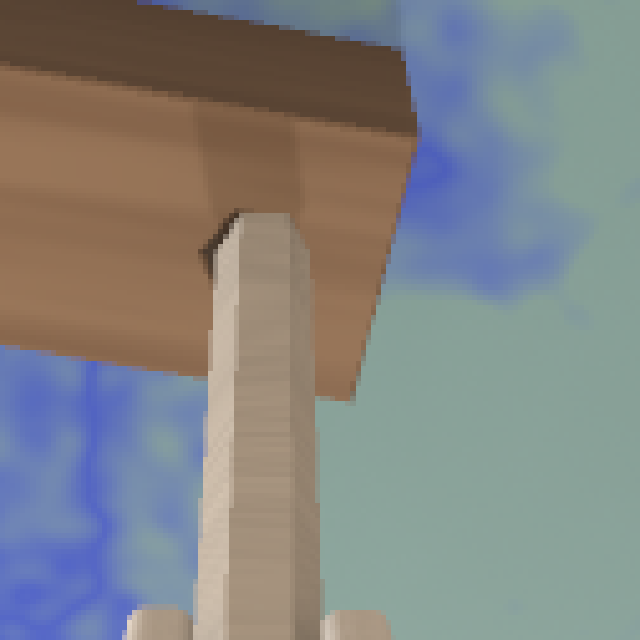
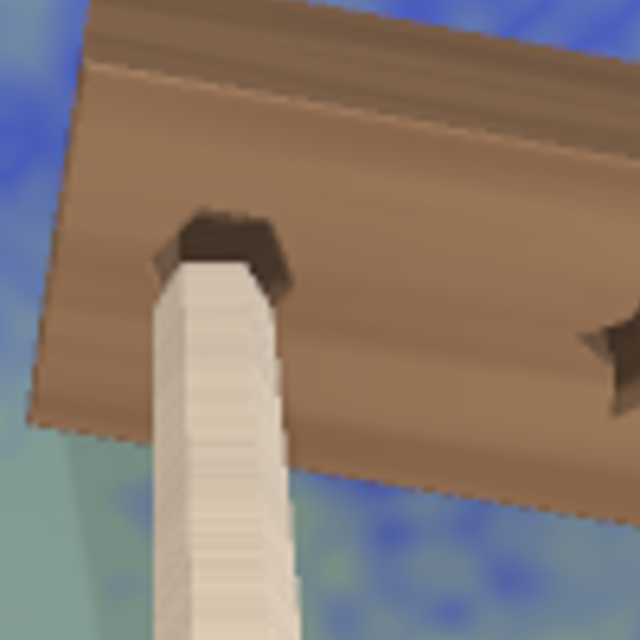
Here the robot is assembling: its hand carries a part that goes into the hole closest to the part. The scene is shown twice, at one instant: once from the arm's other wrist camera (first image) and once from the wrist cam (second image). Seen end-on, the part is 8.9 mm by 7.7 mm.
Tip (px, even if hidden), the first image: (263, 249)
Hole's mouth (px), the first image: (255, 260)
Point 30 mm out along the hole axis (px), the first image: (259, 415)
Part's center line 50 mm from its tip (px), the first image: (259, 519)
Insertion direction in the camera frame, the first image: [0.02, -0.61, 0.80]
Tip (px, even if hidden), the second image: (212, 306)
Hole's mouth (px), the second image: (222, 276)
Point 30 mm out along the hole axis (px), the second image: (224, 460)
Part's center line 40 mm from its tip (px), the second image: (225, 587)
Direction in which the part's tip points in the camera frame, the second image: [0.00, -0.63, 0.78]
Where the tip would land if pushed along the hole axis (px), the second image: (212, 298)
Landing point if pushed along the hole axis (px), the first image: (263, 243)

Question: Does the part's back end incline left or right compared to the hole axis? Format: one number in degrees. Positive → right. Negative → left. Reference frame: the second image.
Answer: 1

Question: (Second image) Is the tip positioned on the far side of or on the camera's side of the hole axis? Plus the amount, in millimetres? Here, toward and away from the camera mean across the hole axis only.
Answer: Far side, 1.8 mm

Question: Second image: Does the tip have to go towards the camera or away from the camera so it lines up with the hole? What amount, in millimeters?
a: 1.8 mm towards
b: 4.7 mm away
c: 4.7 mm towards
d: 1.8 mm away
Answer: a

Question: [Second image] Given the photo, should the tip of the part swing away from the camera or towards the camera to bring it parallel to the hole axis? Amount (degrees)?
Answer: Away, 2 degrees

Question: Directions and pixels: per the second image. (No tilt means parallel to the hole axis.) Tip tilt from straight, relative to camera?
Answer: 2° toward the camera.

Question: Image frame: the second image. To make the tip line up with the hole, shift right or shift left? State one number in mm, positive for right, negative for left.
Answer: 0.8

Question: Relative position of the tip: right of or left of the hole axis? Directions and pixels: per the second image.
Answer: Left

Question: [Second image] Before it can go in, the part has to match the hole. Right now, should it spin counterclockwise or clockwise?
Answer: clockwise

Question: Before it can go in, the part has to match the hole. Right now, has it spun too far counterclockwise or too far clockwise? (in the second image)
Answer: counterclockwise
